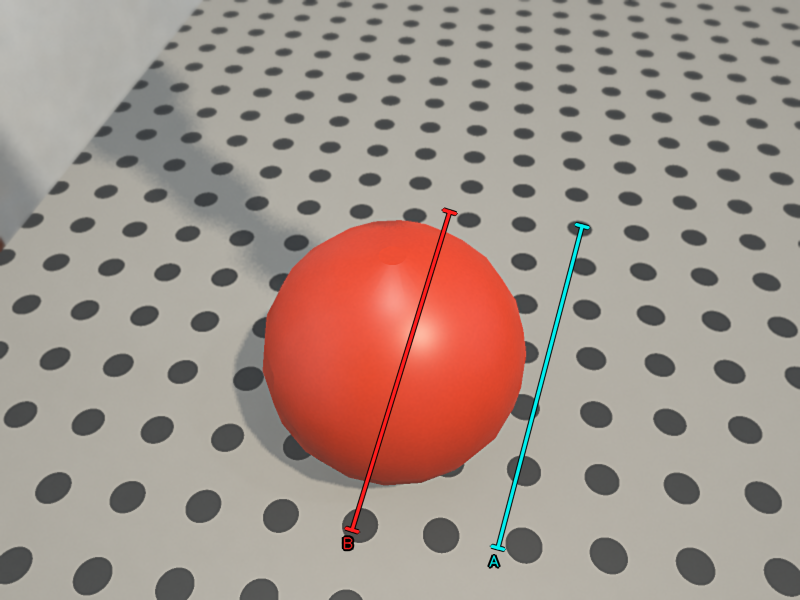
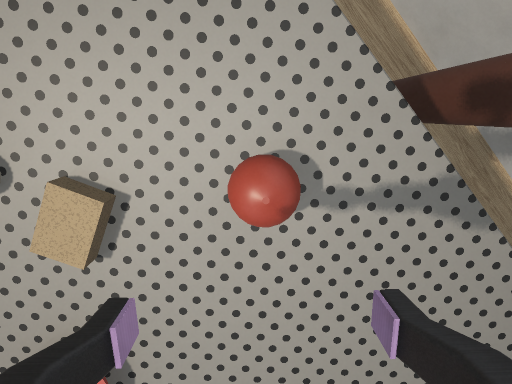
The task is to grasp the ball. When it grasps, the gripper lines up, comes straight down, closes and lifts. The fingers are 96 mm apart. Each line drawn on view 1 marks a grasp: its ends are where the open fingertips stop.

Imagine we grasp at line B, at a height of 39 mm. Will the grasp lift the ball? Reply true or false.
true
